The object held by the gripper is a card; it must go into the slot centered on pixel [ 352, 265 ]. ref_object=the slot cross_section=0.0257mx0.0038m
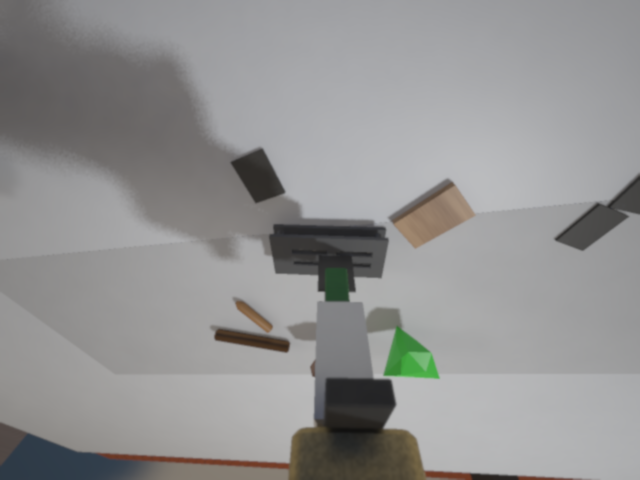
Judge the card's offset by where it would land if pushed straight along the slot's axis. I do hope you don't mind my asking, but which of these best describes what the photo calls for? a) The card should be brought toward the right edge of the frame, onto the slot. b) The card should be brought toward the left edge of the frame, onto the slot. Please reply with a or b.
a
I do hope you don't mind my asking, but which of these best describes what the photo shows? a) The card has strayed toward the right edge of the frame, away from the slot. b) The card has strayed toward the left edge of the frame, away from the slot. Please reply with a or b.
b
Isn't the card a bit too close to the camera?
Yes
